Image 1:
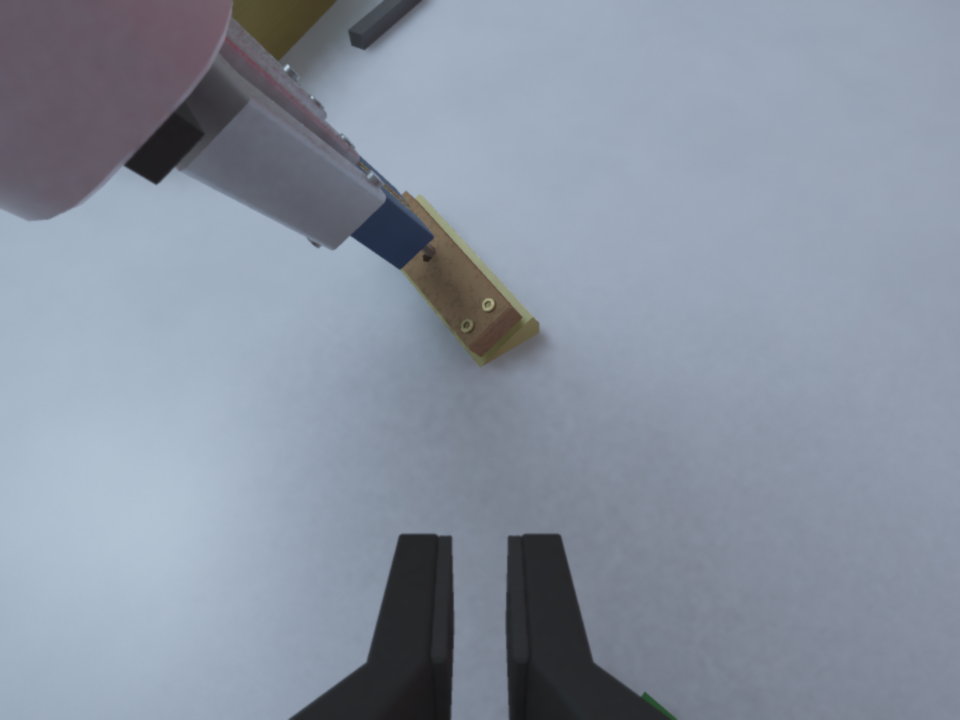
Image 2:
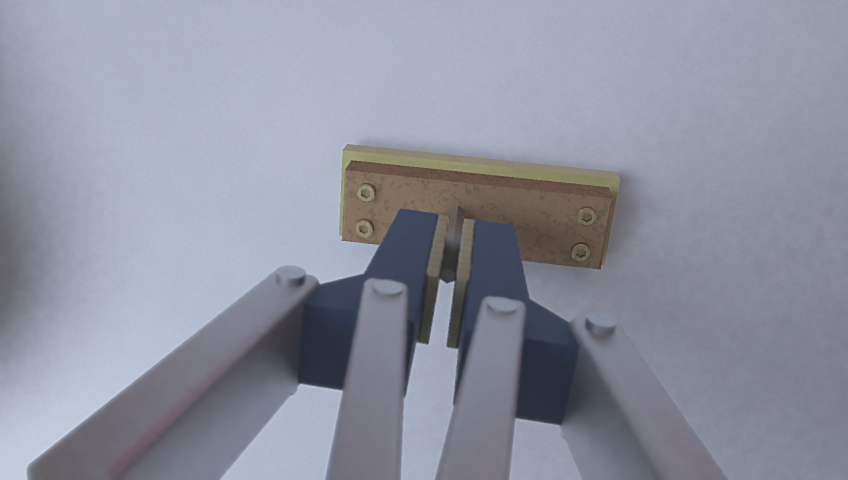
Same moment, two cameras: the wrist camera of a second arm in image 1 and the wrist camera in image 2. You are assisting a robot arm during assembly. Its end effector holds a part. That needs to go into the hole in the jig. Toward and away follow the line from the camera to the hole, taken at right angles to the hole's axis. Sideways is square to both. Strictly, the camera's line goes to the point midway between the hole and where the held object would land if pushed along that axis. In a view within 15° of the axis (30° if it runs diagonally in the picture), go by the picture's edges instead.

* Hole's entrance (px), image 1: (427, 256)
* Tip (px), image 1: (431, 252)
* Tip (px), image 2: (457, 212)
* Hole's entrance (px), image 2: (456, 219)
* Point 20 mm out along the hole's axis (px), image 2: (451, 253)
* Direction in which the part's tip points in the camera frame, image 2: [0.09, -0.36, 0.93]
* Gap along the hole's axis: 0.0 cm
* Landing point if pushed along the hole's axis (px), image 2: (457, 212)
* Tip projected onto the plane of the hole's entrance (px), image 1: (432, 252)
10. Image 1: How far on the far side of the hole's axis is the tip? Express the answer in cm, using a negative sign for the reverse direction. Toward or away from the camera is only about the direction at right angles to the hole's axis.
0.0
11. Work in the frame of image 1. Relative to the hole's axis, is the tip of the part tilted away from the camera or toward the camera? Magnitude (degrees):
0°
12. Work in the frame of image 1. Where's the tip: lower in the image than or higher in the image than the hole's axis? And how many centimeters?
Higher, 0.2 cm
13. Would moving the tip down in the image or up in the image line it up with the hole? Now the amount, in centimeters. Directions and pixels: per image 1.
Down, 0.2 cm
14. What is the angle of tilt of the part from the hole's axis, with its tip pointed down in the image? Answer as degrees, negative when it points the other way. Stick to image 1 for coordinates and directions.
0
